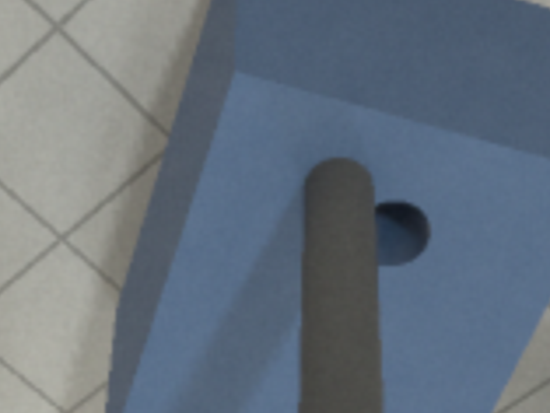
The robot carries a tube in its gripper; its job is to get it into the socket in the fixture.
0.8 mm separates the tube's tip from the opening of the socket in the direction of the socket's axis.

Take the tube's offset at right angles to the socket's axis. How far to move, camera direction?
6.2 mm away from the camera.
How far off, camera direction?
6.2 mm too close to the camera.
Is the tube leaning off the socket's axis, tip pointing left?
no
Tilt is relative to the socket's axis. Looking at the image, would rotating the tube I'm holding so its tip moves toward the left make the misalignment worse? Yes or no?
No
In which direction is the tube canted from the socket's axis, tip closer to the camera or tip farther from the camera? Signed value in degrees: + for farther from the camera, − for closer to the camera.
1
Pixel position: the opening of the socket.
(392, 234)
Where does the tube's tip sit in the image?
(338, 188)
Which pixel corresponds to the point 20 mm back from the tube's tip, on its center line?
(340, 304)
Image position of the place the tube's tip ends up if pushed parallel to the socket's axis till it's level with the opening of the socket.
(338, 184)
